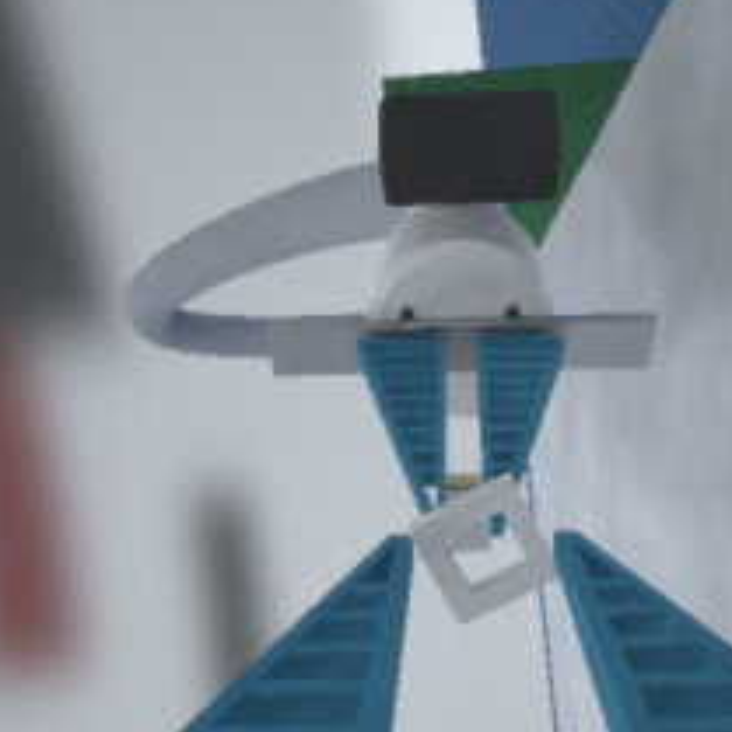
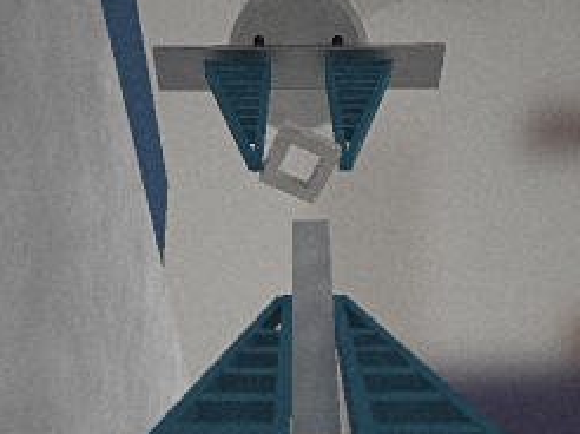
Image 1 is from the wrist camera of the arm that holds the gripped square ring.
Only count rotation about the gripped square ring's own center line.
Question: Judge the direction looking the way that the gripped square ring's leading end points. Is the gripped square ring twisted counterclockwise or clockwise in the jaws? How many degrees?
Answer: 26 degrees counterclockwise
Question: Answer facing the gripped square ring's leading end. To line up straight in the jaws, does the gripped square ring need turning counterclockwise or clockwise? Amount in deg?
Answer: 26 degrees counterclockwise
